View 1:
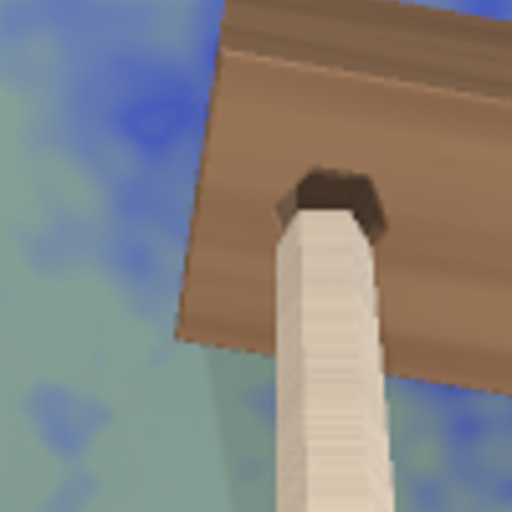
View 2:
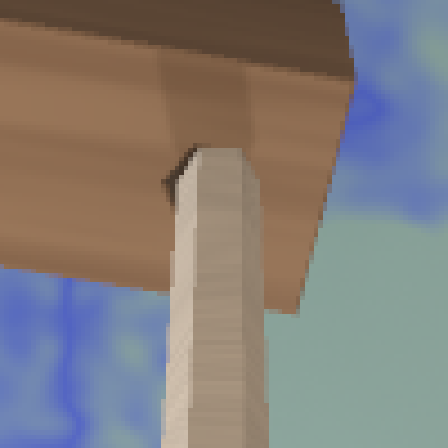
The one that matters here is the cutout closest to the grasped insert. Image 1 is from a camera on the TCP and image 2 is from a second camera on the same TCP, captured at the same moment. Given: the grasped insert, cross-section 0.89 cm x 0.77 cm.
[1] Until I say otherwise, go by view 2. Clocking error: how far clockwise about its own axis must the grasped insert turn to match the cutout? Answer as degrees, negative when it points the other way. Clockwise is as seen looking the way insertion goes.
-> 10

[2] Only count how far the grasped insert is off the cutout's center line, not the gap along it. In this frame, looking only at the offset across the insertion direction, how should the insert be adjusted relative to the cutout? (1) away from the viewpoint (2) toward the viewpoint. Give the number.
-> 1

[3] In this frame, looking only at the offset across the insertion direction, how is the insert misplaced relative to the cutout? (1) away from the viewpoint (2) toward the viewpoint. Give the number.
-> 2

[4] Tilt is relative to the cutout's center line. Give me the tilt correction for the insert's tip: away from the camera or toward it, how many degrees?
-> Toward the camera, 2°
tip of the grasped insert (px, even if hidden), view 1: [323, 245]
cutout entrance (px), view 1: [331, 220]
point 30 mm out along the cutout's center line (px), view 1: [332, 368]
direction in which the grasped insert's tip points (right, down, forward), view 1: [0.00, -0.63, 0.78]
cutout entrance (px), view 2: [211, 189]
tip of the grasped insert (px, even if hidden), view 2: [218, 179]
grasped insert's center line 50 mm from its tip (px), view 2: [215, 417]
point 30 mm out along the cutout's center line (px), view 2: [215, 326]
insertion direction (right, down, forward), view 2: [0.02, -0.61, 0.80]
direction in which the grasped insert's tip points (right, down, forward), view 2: [0.04, -0.58, 0.81]
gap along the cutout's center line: 1.4 mm
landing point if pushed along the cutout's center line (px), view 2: [218, 174]
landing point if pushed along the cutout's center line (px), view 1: [323, 239]

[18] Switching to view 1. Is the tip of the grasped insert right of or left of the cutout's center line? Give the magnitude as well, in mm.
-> left, 0.8 mm

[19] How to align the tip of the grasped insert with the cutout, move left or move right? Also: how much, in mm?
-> right, 0.8 mm
